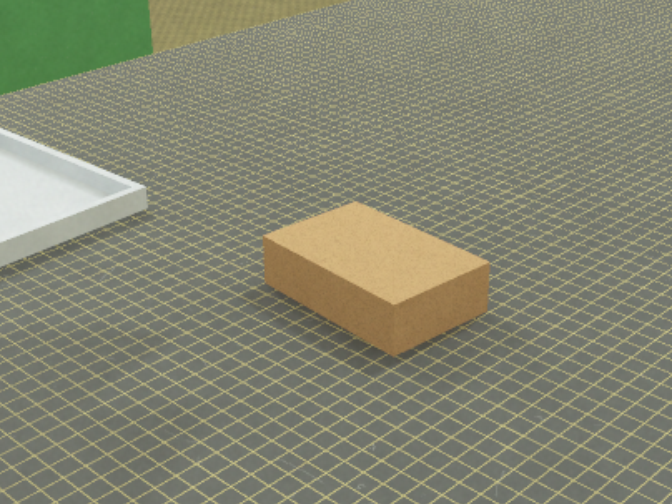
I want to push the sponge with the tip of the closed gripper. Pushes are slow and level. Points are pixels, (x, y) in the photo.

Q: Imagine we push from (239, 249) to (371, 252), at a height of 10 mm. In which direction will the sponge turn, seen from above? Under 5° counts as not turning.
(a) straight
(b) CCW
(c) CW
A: c
